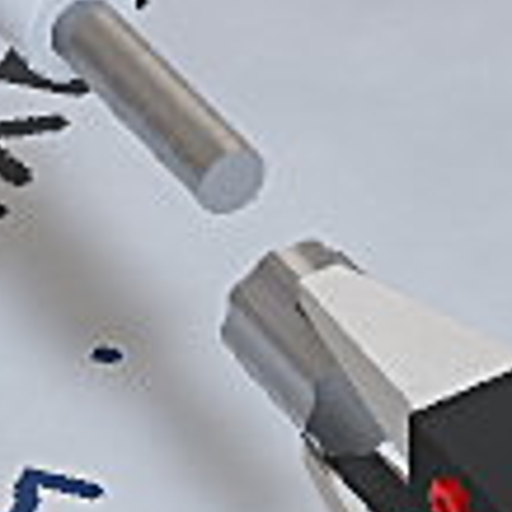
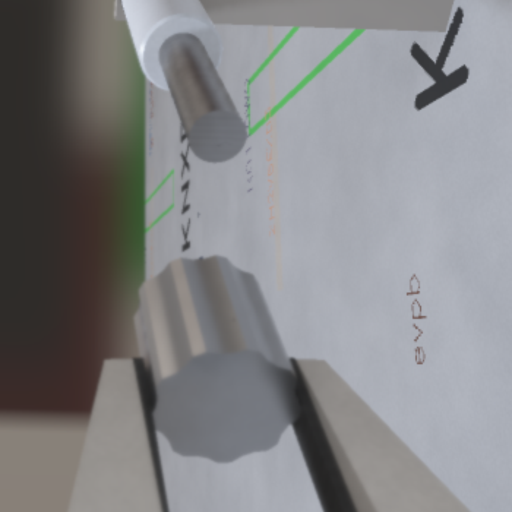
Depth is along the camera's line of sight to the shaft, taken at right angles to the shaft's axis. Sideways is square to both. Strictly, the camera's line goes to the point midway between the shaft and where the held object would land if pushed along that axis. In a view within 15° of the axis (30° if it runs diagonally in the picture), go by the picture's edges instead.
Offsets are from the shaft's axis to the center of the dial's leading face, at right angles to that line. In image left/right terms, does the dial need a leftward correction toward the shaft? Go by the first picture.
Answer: No

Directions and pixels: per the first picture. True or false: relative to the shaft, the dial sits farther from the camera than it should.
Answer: False

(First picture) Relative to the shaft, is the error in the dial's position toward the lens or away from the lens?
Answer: Toward the lens

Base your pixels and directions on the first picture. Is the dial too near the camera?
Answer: Yes
